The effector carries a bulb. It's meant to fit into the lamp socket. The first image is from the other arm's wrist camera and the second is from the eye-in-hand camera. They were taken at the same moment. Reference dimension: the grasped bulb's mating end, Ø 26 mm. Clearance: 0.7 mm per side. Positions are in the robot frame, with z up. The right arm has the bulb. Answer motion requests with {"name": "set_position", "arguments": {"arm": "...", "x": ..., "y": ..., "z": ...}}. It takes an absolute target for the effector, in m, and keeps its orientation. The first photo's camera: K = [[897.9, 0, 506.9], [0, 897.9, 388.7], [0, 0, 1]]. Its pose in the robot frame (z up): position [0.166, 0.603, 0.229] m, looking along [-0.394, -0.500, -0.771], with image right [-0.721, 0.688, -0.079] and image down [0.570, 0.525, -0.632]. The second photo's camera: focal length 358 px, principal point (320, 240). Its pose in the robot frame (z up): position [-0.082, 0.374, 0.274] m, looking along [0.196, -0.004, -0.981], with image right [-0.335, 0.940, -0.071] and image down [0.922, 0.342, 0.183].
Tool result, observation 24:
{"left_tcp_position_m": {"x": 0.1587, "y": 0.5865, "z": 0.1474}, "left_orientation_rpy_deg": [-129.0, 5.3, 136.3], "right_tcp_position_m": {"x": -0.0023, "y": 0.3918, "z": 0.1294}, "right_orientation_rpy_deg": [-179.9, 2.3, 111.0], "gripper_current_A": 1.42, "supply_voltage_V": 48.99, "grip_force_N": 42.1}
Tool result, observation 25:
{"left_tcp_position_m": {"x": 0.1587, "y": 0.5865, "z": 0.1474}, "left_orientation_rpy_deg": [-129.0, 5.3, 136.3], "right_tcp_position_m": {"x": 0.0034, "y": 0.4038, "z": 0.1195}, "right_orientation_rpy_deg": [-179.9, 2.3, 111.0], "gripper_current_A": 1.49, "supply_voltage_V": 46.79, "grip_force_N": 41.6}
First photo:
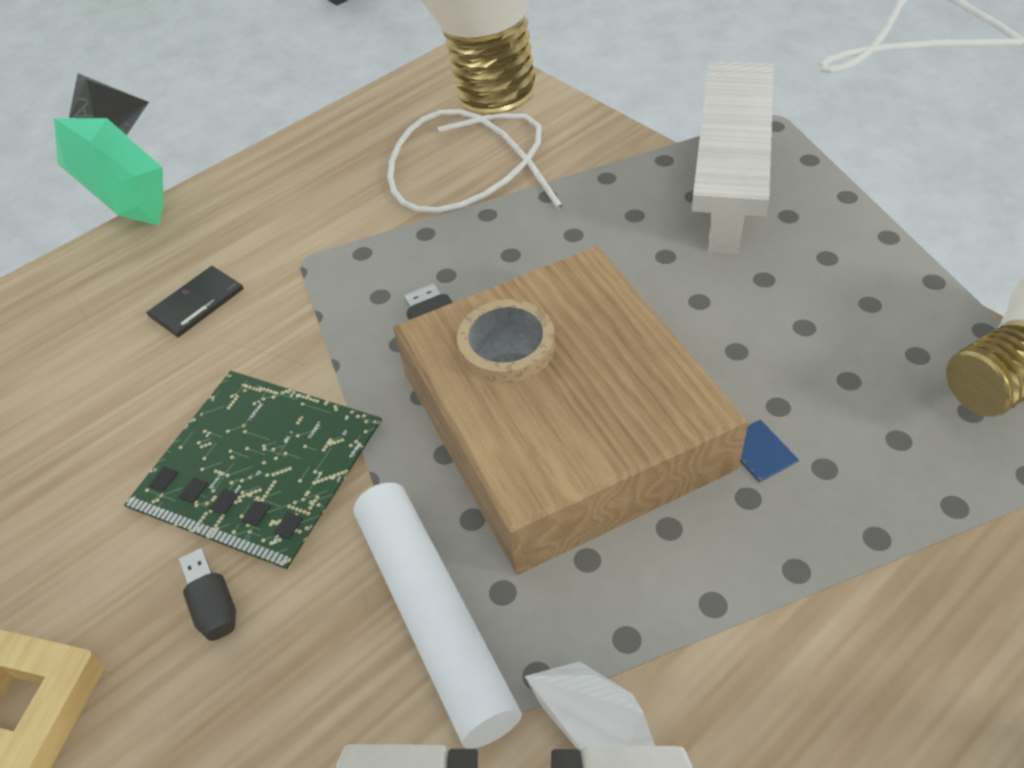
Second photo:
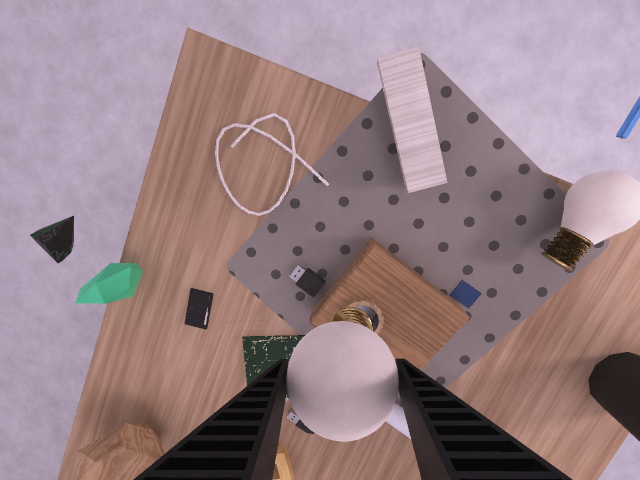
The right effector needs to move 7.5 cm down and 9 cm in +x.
{"name": "set_position", "arguments": {"arm": "right", "x": 0.0934, "y": 0.4038, "z": 0.0445}}
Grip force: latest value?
41.6 N
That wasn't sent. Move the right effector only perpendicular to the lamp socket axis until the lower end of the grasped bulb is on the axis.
{"name": "set_position", "arguments": {"arm": "right", "x": 0.0276, "y": 0.4237, "z": 0.1195}}
